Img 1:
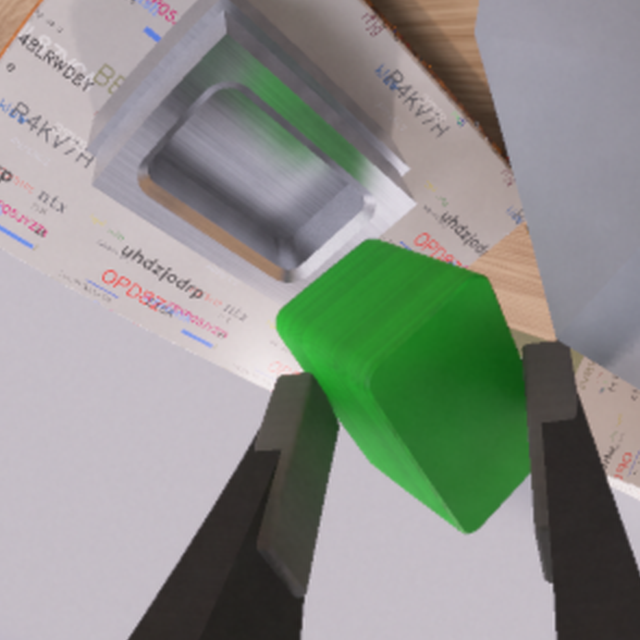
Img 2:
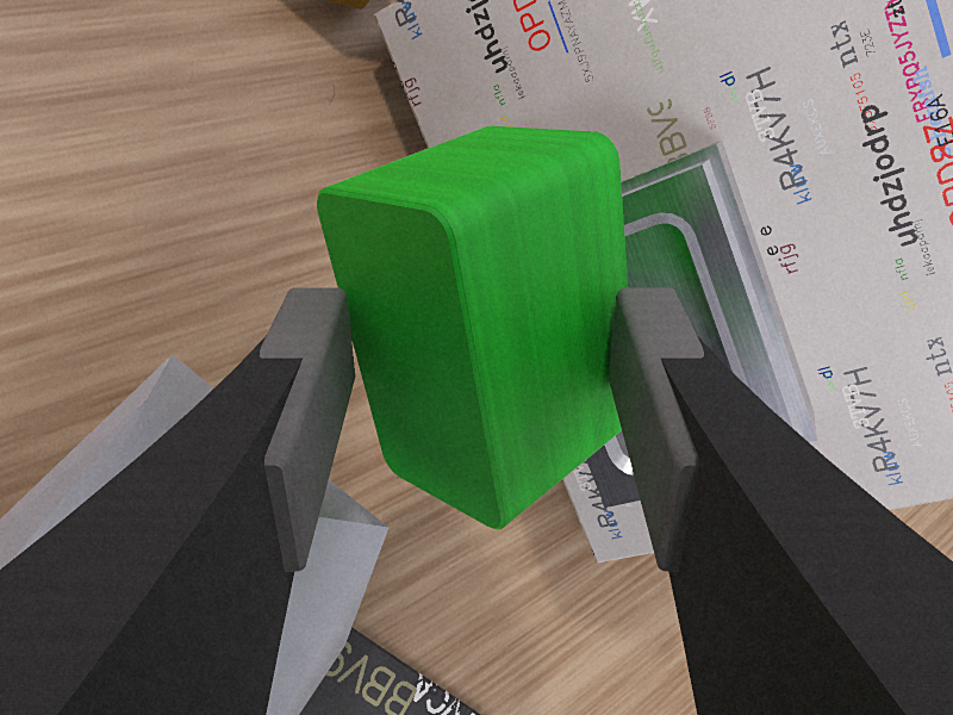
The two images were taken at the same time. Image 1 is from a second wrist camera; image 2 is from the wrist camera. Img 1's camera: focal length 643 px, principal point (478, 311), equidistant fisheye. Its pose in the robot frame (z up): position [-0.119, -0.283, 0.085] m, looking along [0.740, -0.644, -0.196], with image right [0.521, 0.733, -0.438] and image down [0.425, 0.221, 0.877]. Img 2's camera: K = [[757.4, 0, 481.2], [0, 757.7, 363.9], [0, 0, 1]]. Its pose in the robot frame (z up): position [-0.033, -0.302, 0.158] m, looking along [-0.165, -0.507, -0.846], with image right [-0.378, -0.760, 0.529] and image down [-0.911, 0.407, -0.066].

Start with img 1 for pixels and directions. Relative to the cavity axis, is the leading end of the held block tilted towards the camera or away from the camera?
Away
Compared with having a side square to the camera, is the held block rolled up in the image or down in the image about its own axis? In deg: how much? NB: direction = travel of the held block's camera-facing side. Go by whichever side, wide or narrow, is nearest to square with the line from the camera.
22° up
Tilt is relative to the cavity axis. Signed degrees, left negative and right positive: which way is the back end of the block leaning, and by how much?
+23°
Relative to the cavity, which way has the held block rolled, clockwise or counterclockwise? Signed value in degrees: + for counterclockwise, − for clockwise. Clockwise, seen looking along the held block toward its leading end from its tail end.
-22
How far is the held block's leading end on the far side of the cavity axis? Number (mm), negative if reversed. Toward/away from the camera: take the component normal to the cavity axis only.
18
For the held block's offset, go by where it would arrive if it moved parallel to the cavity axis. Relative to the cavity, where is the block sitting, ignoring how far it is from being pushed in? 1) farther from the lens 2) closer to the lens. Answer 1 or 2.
1
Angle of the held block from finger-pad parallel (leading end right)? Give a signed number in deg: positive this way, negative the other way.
-44
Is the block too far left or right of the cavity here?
right
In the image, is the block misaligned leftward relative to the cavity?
No
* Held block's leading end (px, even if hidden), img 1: (374, 360)
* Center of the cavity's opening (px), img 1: (261, 192)
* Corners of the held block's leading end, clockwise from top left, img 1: (270, 318), (374, 233), (455, 391), (376, 468)
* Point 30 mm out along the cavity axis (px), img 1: (284, 295)
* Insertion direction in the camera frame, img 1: [-0.37, -0.67, 0.65]
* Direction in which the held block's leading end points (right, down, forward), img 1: [-0.67, -0.27, 0.69]
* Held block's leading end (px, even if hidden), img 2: (559, 279)
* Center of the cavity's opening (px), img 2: (649, 352)
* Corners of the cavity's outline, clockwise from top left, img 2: (546, 266), (676, 218), (754, 439), (625, 470)
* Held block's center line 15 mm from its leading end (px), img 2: (480, 325)
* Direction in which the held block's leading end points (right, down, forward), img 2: [0.70, -0.44, 0.56]
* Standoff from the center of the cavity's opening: 33 mm
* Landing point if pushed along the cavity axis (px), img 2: (607, 240)
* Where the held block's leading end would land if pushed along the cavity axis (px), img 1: (333, 246)
